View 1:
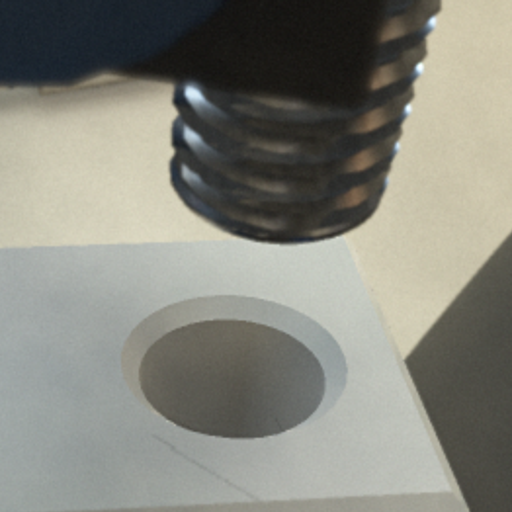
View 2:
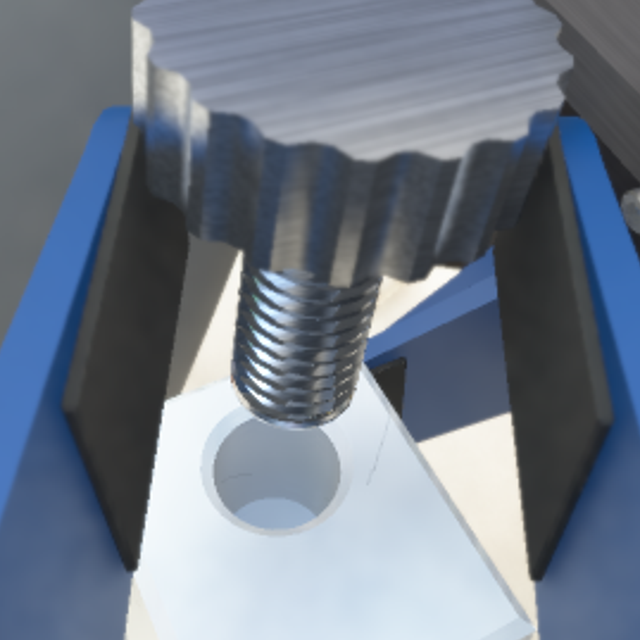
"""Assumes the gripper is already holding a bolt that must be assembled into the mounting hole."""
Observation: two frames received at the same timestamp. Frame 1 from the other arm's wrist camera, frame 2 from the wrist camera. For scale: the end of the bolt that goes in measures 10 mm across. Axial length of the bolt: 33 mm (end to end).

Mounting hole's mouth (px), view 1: [233, 360]
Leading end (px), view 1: [275, 183]
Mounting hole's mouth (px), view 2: [277, 463]
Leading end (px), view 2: [292, 379]
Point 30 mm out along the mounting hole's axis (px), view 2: [288, 220]
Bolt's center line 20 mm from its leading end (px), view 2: [326, 188]
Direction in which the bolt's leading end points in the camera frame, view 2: [-0.14, 0.73, 0.67]
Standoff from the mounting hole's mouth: 10.8 mm
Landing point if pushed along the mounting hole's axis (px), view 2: [288, 450]
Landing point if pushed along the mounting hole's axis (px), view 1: [248, 375]

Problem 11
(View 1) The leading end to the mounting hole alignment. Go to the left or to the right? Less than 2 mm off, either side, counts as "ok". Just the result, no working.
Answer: ok

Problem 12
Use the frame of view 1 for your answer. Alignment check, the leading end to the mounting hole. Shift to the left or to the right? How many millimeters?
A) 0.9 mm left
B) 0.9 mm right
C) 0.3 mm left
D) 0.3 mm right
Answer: A

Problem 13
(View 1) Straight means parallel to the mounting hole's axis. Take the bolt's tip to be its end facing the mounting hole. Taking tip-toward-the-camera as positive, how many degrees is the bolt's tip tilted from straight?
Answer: -5 degrees

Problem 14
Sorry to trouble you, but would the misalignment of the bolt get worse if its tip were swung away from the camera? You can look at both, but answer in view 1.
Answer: Yes

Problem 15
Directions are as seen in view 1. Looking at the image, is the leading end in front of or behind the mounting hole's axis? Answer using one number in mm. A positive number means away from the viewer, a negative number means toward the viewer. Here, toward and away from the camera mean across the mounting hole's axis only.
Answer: -1.2

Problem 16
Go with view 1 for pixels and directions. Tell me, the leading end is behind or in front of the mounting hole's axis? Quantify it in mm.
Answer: 1.2 mm in front

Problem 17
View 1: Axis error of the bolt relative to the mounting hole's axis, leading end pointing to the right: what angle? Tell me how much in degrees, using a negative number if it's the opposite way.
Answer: -2

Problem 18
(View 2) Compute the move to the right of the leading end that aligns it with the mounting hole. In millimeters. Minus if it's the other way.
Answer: -0.9
